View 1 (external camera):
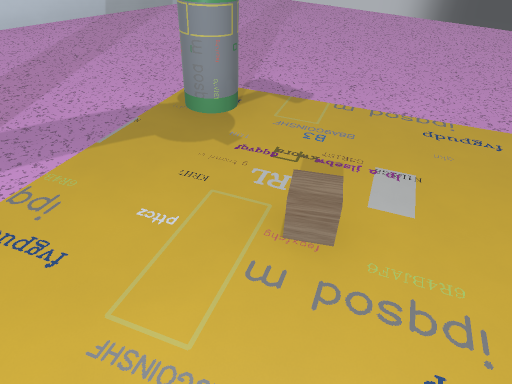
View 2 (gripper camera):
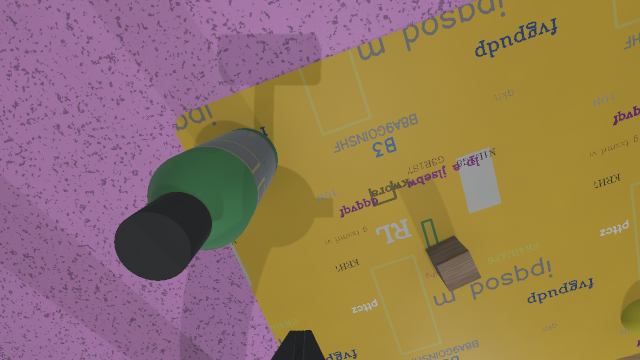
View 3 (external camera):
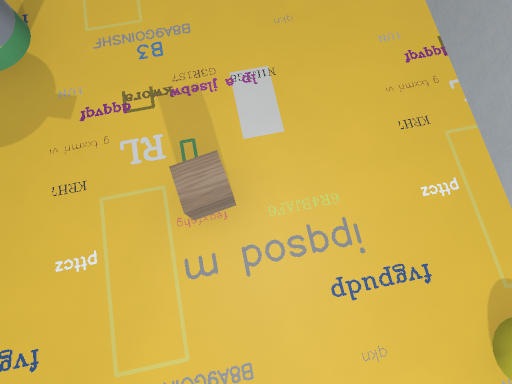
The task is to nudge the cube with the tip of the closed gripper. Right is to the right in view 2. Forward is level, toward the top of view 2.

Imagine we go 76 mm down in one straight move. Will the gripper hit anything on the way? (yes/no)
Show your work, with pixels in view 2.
Path of the gripper's tip: [300, 334] to [306, 252]
Height above the table: 147 mm to 71 mm
Nothing is in the way.
Answer: no
